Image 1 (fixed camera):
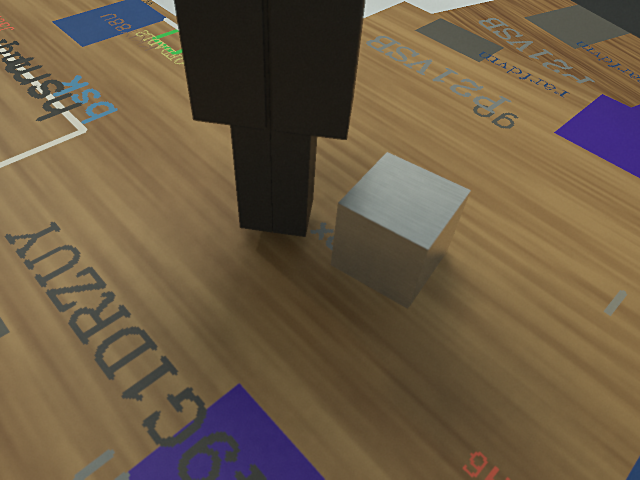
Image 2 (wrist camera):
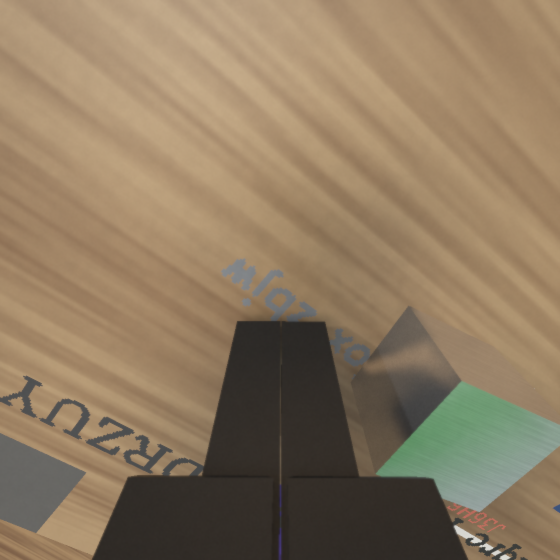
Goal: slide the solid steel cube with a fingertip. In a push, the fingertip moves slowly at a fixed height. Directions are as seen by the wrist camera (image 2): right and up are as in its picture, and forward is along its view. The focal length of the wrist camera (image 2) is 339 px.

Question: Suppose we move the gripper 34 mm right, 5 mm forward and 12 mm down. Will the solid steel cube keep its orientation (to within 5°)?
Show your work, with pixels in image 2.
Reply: The push goes from (280, 349) to (390, 383).
In image 2, it goes mostly right.
The center of mass is at (441, 402). Projected to the push's height, it's at (426, 375).
The push's line passes below the center of mass.
Pushing right, below the center of mass, turns it counterclockwise.
Answer: No

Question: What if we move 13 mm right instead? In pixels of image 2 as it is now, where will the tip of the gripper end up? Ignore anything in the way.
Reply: (325, 347)

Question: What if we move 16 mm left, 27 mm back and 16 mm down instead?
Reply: (208, 448)
